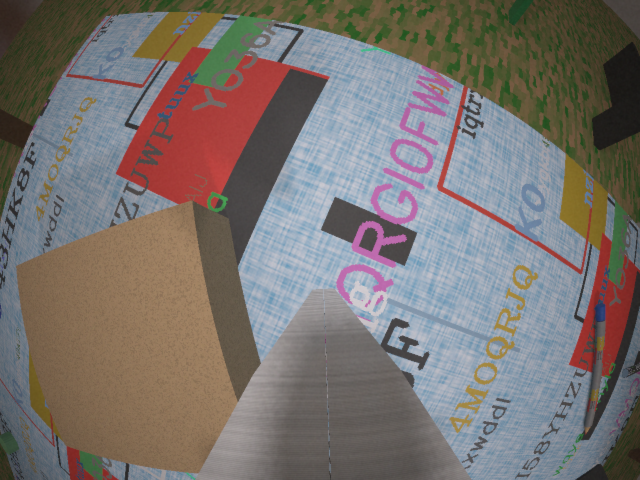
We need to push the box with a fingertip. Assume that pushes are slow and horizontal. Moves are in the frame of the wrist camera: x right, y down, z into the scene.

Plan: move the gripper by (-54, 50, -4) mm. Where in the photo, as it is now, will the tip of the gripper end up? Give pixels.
(210, 391)

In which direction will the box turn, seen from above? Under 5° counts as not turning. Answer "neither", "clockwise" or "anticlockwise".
clockwise

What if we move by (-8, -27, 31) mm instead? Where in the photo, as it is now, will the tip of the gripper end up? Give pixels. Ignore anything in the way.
(308, 232)

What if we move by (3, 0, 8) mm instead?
(329, 290)

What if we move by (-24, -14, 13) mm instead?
(273, 258)

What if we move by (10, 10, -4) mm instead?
(346, 318)
